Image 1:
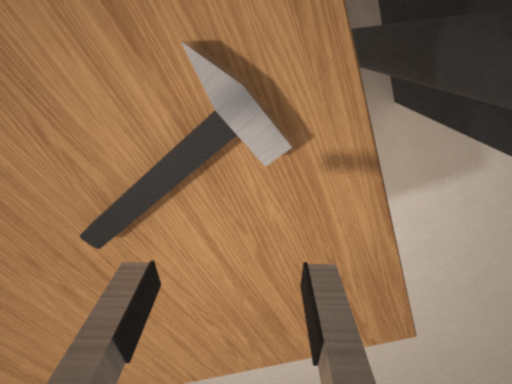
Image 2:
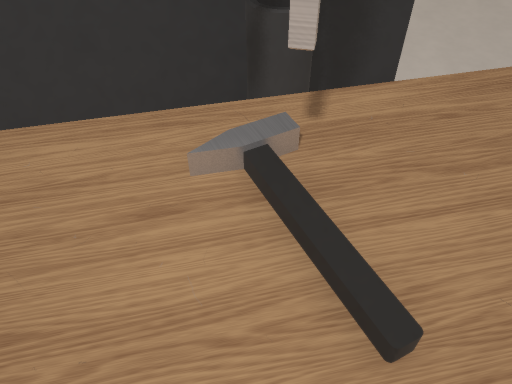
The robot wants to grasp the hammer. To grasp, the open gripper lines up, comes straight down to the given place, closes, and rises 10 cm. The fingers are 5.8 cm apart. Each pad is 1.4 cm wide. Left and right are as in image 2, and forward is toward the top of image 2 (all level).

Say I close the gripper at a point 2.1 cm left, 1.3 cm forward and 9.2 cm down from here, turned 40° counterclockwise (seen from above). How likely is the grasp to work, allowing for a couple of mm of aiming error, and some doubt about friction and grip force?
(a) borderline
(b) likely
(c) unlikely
c
